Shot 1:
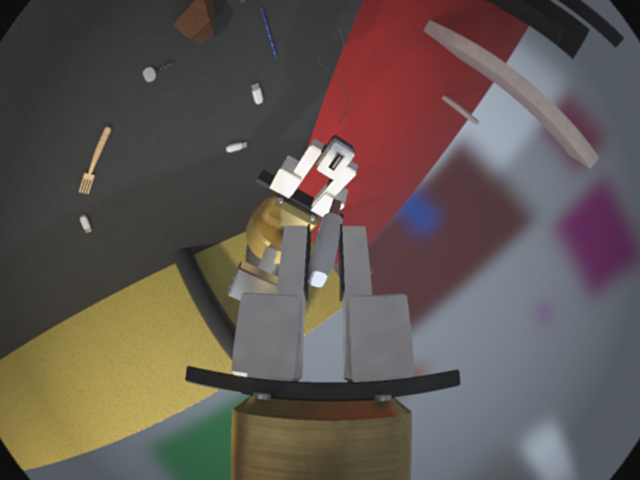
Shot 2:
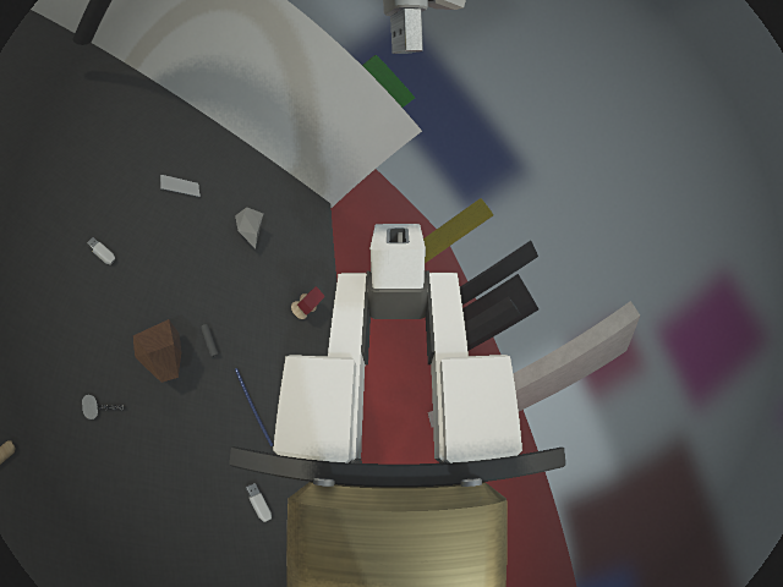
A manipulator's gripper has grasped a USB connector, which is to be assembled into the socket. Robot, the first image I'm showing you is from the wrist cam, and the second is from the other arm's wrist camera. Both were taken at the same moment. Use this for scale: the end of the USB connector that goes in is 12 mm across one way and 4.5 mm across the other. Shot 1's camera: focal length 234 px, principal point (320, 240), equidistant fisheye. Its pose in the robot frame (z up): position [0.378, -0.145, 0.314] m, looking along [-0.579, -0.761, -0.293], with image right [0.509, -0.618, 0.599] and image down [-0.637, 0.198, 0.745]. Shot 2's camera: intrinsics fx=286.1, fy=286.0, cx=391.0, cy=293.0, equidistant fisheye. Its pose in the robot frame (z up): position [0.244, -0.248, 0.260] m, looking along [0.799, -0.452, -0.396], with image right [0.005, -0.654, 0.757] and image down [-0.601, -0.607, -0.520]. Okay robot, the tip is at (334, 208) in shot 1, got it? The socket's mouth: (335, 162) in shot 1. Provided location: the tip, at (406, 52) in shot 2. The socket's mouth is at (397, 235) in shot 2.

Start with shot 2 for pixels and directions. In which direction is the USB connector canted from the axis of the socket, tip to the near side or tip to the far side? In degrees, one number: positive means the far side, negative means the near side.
13
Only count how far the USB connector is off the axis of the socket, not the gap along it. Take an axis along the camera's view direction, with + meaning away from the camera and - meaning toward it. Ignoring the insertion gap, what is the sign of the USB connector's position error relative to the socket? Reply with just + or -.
-
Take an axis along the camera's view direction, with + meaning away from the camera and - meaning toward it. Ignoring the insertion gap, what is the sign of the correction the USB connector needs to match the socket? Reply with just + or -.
+
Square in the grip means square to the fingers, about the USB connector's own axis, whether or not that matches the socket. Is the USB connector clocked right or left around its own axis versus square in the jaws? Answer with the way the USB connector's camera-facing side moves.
Left
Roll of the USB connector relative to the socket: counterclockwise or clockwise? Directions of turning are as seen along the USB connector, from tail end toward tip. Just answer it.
Counterclockwise
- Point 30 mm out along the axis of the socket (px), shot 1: (336, 176)
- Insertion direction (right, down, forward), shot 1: [0.05, -0.58, 0.82]
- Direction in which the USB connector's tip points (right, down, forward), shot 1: [0.19, -0.70, 0.69]
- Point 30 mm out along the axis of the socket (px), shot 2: (396, 141)
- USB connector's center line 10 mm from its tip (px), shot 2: (405, 18)
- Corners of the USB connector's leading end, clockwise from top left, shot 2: (392, 53), (405, 51), (423, 51), (407, 53)
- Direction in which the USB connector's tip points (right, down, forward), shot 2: [0.05, 0.71, 0.70]
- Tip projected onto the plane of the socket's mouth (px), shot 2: (407, 243)
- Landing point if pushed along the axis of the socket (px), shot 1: (333, 172)
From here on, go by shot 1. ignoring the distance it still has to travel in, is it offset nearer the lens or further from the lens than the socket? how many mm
further from the lens, 7 mm
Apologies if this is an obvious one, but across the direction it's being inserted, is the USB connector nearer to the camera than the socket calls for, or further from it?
further
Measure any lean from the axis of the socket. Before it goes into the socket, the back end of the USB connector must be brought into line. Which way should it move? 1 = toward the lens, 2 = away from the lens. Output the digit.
1
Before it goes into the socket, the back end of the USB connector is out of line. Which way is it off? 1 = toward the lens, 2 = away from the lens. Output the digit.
2
